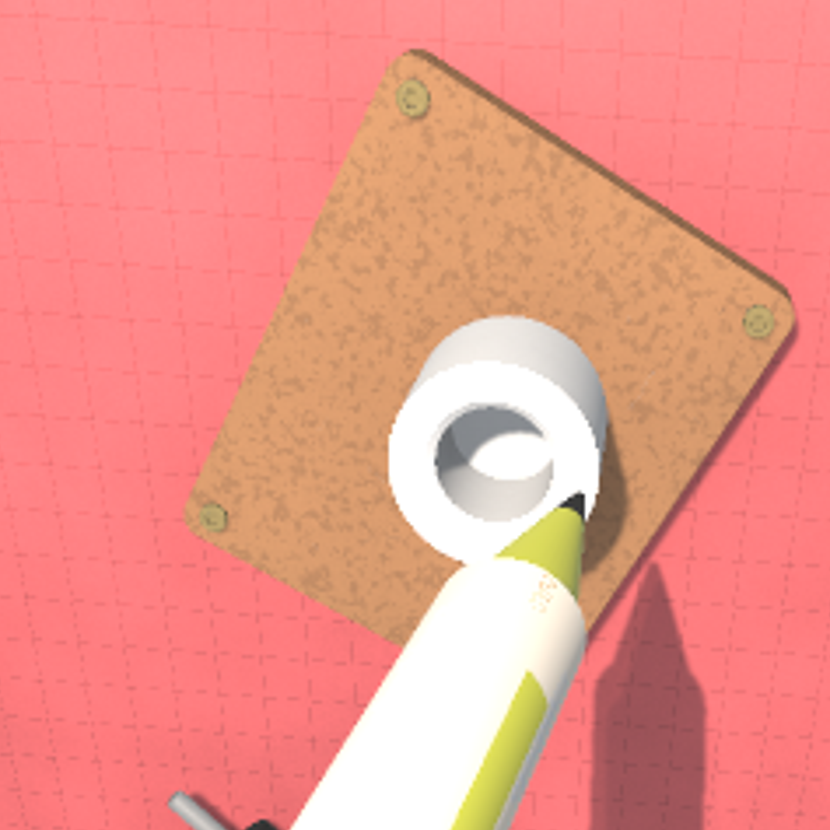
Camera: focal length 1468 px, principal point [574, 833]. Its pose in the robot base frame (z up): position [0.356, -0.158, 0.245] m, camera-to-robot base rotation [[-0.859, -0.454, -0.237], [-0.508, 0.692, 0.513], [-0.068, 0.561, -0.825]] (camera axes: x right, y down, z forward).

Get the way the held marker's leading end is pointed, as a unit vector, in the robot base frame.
[-0.10, -0.12, -0.99]

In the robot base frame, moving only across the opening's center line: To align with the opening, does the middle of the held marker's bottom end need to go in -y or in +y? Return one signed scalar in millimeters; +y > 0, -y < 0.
14.5

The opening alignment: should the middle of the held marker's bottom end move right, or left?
left

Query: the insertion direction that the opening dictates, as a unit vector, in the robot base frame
[0.00, 0.00, -1.00]

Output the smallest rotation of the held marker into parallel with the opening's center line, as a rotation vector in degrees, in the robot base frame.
[7, -6, 0]

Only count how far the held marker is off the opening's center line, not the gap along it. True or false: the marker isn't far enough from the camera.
True

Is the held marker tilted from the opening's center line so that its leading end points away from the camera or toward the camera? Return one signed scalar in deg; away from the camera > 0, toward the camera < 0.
-5

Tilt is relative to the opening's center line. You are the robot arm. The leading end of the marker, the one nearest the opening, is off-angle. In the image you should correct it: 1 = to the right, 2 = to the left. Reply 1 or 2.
2

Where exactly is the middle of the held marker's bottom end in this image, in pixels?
[579, 497]

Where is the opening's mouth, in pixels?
[493, 469]

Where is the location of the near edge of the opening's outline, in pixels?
[506, 412]

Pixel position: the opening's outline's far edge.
[480, 523]

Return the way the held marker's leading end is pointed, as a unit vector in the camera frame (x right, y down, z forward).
[0.22, -0.59, 0.78]

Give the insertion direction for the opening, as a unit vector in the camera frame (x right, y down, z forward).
[0.07, -0.56, 0.83]

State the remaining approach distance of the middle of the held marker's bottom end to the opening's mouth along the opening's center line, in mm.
30.2 mm

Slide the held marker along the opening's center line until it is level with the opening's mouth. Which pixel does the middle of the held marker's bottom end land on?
[592, 425]
